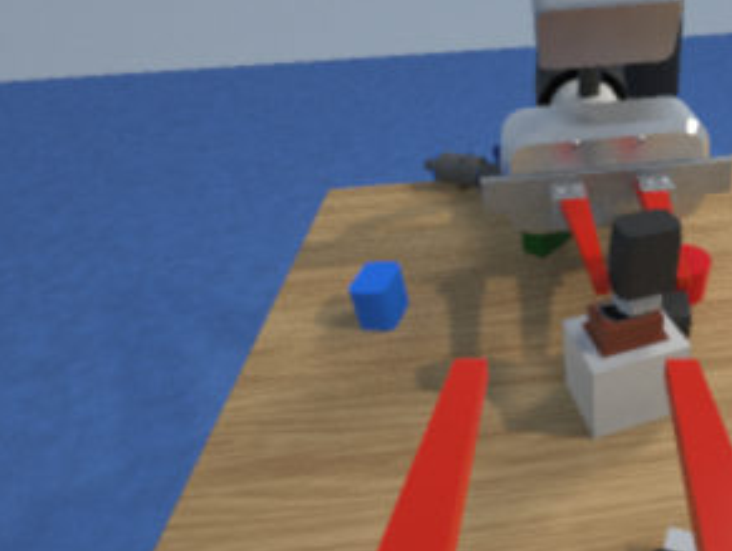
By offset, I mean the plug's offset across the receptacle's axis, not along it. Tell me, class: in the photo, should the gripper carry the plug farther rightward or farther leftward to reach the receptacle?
It should carry it farther leftward.

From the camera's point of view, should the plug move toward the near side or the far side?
Toward the near side.

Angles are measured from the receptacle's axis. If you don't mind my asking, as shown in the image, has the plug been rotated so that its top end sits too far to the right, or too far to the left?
Its top end sits 3° too far to the right.
